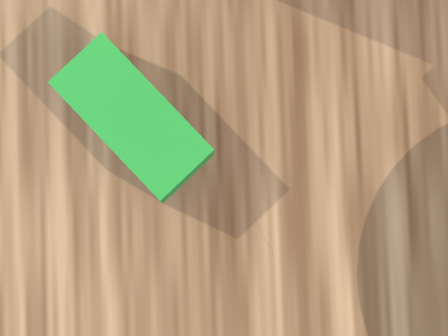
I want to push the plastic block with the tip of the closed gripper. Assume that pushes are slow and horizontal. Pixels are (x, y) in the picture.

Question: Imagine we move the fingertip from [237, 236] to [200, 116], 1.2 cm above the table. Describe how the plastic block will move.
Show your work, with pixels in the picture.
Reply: In the picture, it goes mostly up.
The center of mass is at [133, 119].
The push's line passes right of the center of mass.
Pushing up, right of the center of mass, turns it counterclockwise.
Answer: It slides, and turns counterclockwise by about 25° (seen from above).
